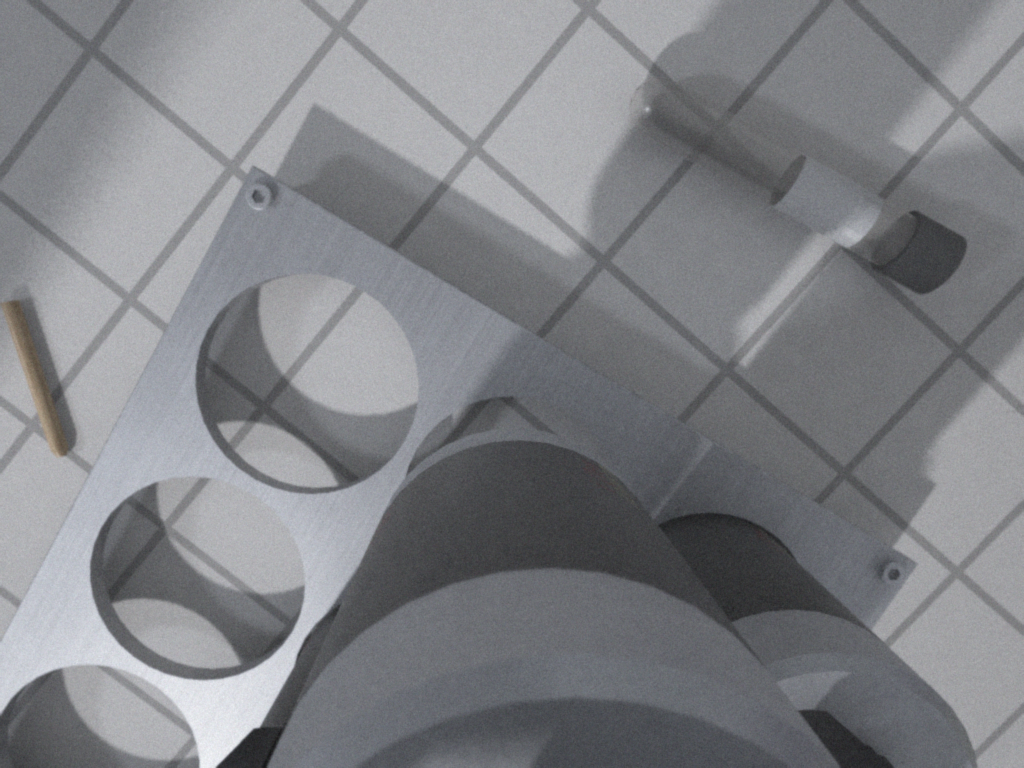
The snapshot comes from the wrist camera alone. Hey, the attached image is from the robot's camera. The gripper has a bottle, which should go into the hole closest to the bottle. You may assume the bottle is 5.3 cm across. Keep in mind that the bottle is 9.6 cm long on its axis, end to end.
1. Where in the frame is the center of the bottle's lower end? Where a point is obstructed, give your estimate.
(512, 560)
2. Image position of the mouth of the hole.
(510, 503)
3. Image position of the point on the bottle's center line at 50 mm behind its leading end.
(530, 721)
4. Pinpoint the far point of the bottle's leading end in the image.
(515, 678)
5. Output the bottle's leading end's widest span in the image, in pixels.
253 px
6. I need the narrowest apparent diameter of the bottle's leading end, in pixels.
240 px
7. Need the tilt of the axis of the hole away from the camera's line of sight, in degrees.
17.7°
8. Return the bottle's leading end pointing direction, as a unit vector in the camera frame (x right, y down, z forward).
[-0.04, -0.13, 0.99]
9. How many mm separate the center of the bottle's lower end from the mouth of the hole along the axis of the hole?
42 mm
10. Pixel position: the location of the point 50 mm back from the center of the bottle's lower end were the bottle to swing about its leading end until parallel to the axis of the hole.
(516, 723)
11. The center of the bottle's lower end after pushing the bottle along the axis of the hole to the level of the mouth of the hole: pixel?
(511, 496)
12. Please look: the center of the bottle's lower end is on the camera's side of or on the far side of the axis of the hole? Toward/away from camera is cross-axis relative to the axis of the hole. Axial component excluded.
camera's side
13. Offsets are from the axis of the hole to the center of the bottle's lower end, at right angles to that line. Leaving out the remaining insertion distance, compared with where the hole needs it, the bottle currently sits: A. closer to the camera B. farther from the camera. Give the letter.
A
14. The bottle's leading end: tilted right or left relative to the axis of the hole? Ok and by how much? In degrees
left, 1.9°
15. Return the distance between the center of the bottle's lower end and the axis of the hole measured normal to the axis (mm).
2 mm
